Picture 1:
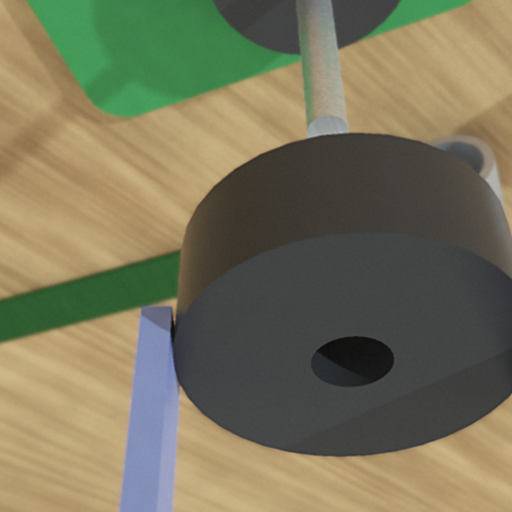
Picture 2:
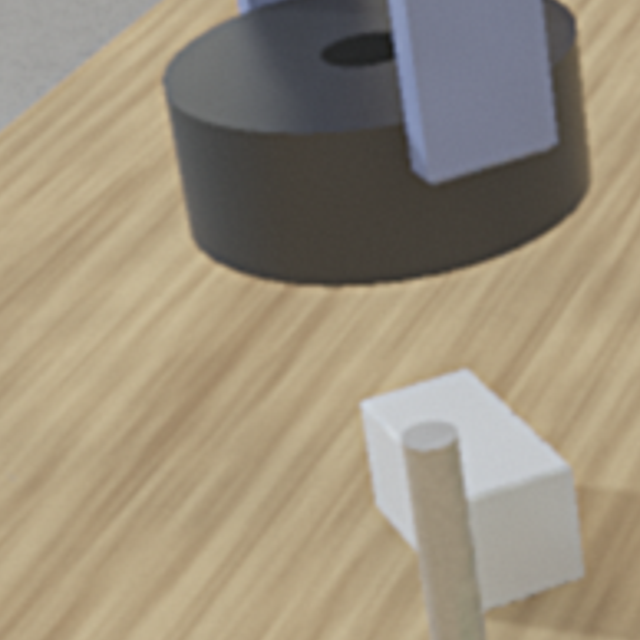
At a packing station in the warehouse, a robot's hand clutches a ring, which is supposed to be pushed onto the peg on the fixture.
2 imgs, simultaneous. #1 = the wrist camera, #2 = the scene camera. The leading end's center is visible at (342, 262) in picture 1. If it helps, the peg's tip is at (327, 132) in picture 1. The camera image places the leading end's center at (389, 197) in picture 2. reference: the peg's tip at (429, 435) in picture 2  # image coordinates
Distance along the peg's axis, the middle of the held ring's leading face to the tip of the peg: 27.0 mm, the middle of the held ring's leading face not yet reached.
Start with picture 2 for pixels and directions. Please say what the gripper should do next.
It's lined up and straight, so guide it straight on.
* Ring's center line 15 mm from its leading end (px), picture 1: (352, 359)
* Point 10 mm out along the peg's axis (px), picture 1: (332, 177)
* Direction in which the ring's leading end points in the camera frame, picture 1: [0.01, -0.75, 0.66]
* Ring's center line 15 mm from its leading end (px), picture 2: (368, 53)
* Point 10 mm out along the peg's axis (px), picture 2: (417, 349)
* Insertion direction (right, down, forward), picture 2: [0.15, 0.89, 0.44]
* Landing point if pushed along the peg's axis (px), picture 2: (423, 436)
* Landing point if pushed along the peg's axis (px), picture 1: (328, 128)
